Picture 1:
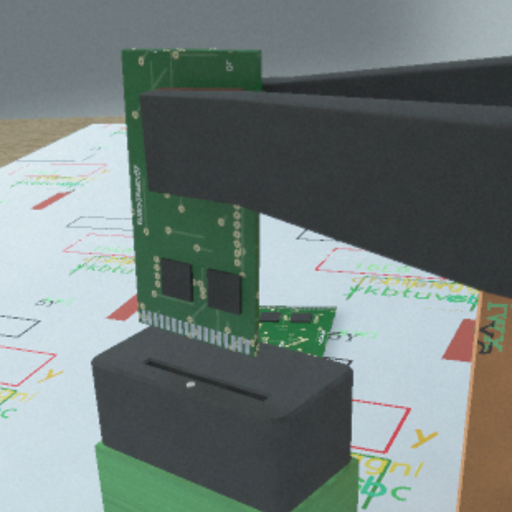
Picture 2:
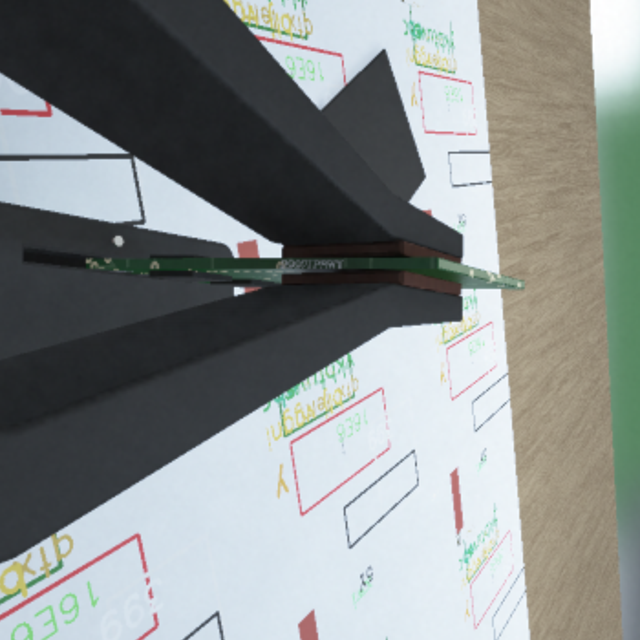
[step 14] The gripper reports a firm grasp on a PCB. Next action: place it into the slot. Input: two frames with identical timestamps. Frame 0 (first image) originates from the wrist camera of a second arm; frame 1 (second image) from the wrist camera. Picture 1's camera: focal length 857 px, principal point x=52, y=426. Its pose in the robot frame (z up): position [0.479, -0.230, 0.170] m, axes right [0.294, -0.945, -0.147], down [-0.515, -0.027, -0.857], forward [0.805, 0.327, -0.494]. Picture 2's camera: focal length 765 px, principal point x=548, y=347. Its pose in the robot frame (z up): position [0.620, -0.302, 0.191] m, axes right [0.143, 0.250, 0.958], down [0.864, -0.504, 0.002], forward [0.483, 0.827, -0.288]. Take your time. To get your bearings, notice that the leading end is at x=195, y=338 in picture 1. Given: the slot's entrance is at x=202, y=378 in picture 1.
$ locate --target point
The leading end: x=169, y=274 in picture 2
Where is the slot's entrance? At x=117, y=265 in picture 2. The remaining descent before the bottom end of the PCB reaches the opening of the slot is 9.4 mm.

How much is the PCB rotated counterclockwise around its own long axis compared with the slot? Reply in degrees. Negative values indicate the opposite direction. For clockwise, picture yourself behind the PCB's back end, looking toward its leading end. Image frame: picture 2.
-1
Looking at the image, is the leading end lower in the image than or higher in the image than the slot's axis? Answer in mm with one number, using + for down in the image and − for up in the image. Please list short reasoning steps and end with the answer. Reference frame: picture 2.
Leading end at x=169, y=274, slot at x=117, y=265
Gap along the axis ≈ 9.4 mm
Pushed straight in, it lands at x=129, y=275
Its miss has a component of 10.6 px down in the image
Scale that way ≈ 5.3 px/mm
Offset = 10.6 / 5.3 = 2.0 mm
Final answer: 2.0
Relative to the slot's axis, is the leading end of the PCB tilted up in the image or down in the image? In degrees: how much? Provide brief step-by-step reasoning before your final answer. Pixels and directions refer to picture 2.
Leading end at x=169, y=274
50 mm back along its center line: x=406, y=275
If it were straight, that would be at x=409, y=266
The difference has a component of 8.2 px down in the image
At about 5.95 px/mm, that's 8.2 / 5.95 = 1.4 mm
Its back end leans asin(1.4 / 50) = 2° that way, so its leading end points up in the image
Final answer: 2 degrees up
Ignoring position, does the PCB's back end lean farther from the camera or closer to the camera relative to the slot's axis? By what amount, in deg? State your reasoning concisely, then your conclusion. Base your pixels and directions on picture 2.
If it were straight, the PCB would be seen about 47° from end-on
It's seen about 46° from end-on
Its back end leans 47 - 46 = 1° closer to the camera, so its leading end points farther from the camera
Final answer: 1 degree closer
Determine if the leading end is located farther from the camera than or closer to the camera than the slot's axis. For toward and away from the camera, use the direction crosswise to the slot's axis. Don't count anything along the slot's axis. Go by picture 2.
Farther
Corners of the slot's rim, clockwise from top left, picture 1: x=143, y=362, x=150, y=358, x=268, y=395, x=262, y=399
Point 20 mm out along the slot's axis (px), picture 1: x=197, y=302
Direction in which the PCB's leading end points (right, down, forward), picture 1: [0.11, 0.86, 0.49]
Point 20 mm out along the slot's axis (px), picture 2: x=204, y=262
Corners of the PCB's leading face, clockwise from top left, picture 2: x=85, y=258, x=235, y=279, x=235, y=286, x=84, y=268
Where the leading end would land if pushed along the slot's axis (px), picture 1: x=197, y=372
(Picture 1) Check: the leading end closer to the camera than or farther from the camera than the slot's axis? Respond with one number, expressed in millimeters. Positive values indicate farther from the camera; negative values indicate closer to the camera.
3.2
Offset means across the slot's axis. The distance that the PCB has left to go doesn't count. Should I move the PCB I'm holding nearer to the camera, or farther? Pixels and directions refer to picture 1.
I should move it nearer.
